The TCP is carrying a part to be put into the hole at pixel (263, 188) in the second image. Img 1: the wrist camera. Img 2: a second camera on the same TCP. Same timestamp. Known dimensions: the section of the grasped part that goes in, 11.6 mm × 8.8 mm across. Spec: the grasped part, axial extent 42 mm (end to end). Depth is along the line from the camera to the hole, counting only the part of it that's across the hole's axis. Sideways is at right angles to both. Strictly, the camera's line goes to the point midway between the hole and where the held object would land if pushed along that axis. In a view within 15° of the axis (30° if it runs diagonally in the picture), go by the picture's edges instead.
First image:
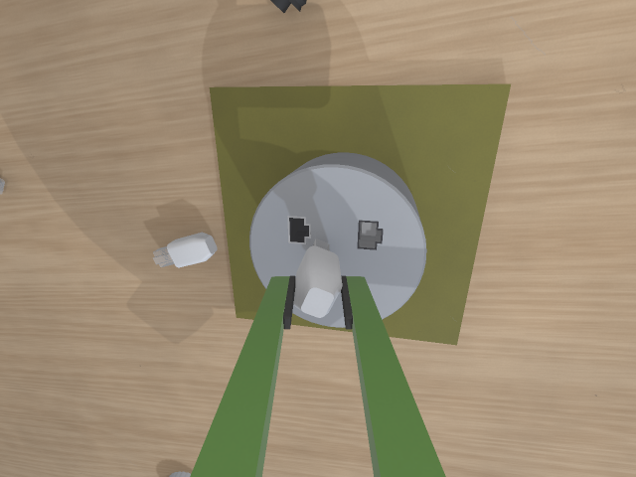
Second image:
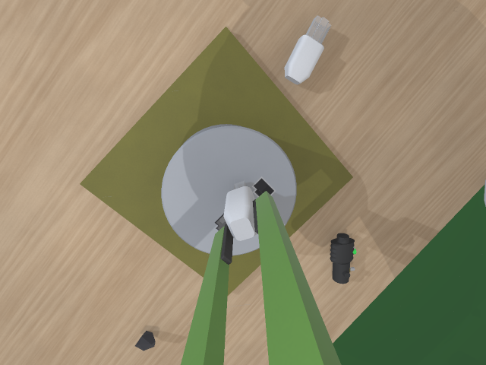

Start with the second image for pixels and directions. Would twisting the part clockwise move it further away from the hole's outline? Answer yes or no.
Yes
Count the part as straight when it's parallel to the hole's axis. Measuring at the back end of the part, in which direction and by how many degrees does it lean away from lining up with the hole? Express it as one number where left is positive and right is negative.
+8°
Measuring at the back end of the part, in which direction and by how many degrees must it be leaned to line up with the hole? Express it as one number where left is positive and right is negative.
-8°
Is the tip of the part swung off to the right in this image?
Yes.
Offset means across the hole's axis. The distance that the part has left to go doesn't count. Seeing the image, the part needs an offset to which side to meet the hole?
The right
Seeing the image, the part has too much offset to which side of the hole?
The left
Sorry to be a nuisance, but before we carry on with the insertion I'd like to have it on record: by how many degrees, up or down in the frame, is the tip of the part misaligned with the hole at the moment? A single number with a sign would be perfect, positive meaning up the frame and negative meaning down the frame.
+8°
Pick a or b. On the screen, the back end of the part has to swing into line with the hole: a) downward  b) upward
b
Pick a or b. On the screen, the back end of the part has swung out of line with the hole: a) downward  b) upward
a
